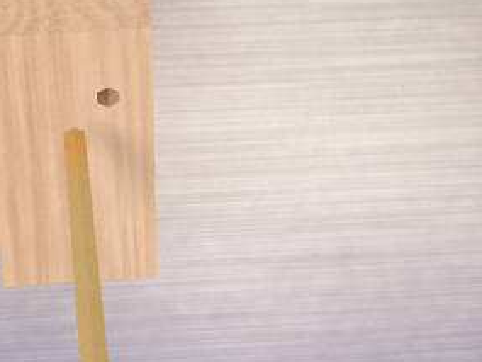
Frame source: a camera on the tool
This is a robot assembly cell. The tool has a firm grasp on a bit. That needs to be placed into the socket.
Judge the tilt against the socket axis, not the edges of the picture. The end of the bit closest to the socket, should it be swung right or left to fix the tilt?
It should be swung right.
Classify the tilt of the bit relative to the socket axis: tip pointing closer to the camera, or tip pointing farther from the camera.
Farther
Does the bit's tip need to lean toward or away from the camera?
It needs to lean toward the camera.
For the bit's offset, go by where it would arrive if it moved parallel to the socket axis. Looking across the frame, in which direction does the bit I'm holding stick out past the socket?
To the left.
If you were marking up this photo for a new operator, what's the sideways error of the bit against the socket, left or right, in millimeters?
Left, 5.0 mm
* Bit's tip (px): (74, 136)
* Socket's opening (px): (108, 97)
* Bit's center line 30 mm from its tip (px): (90, 327)
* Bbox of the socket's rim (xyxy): [96, 87, 119, 107]
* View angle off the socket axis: 41.1°
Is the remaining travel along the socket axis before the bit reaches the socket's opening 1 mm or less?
No
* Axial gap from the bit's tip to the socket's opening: 7.3 mm
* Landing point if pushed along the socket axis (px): (74, 100)
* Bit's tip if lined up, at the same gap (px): (109, 133)
